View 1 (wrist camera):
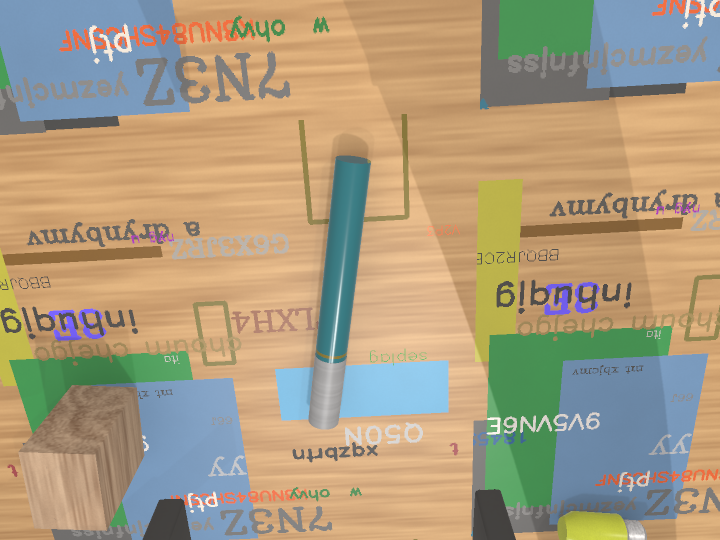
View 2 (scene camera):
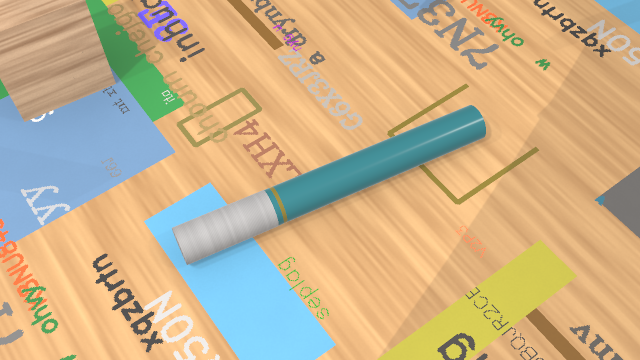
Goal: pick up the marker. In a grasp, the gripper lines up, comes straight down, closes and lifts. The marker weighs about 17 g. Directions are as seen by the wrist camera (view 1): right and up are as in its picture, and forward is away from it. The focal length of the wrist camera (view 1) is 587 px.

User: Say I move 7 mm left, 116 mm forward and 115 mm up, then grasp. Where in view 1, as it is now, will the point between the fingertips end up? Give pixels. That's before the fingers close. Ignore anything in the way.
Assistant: [328, 152]

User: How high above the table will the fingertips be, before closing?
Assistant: 5 mm

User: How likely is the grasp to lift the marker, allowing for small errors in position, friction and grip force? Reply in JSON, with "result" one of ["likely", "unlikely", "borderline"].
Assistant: {"result": "likely"}

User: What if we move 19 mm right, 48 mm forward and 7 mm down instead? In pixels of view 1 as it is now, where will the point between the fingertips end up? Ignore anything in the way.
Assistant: [394, 483]

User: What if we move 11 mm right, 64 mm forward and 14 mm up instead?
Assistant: [370, 407]
